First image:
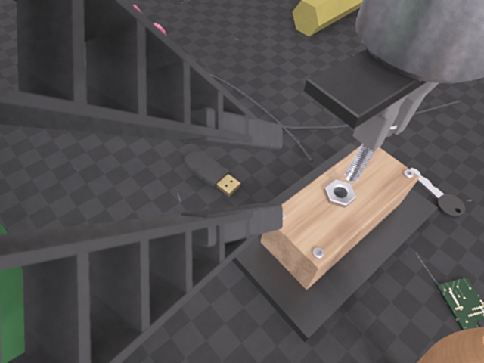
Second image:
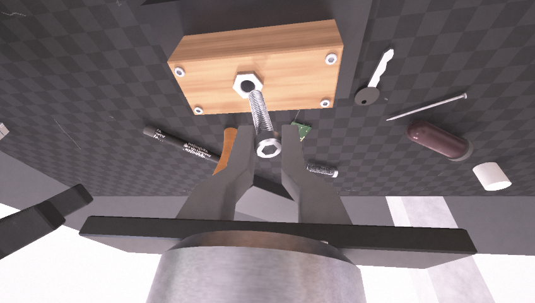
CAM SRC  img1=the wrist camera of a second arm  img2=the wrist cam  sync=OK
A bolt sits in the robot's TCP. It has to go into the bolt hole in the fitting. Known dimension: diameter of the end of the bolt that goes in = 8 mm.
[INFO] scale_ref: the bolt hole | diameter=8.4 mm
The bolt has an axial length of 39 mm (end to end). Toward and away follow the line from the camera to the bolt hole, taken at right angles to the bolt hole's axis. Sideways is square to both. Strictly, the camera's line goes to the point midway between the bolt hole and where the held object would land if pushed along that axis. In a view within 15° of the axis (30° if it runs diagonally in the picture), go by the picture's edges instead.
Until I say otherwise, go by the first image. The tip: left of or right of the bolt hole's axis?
Right

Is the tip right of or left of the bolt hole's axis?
Right

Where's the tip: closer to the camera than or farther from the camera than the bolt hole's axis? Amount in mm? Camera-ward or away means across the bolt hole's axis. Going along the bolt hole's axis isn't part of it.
Farther, 5.0 mm

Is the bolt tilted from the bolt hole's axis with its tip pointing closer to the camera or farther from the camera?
Closer
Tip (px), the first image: (350, 177)
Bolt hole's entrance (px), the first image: (340, 191)
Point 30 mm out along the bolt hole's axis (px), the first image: (357, 157)
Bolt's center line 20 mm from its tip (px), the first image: (367, 150)
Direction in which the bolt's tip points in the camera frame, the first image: [-0.22, 0.70, 0.68]
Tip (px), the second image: (255, 95)
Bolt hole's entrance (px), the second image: (247, 87)
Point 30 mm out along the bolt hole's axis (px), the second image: (240, 124)
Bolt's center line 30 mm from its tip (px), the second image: (265, 134)
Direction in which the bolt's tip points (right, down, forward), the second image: [-0.18, -0.76, 0.63]
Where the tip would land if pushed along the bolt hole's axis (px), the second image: (256, 86)
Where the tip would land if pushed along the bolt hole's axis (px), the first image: (346, 186)

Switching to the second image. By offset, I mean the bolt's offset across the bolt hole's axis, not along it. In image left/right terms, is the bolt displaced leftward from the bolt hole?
No
